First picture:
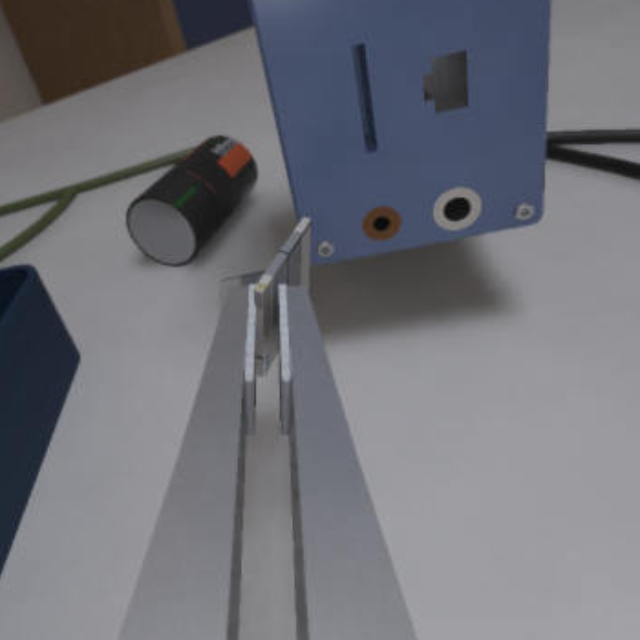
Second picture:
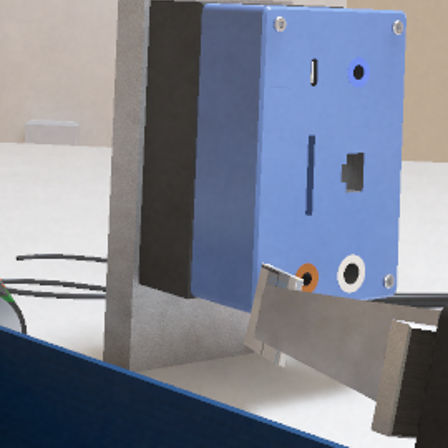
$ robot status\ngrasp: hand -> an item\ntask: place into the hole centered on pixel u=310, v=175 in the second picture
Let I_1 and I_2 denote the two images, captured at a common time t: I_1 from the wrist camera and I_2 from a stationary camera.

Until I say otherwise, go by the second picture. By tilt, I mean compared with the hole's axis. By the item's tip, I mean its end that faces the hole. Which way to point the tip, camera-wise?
Toward the camera.

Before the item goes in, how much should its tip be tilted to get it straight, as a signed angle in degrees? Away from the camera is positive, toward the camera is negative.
-22°

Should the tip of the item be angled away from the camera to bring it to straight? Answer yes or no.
no

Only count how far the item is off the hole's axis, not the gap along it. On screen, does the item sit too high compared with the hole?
No

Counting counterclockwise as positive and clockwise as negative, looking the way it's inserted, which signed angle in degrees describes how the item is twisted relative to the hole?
-13°

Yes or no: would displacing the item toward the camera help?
No

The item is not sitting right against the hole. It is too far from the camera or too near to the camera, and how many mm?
Too near to the camera, by 10.7 mm.

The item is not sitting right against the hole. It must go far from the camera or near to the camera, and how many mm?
Far from the camera, by 10.7 mm.
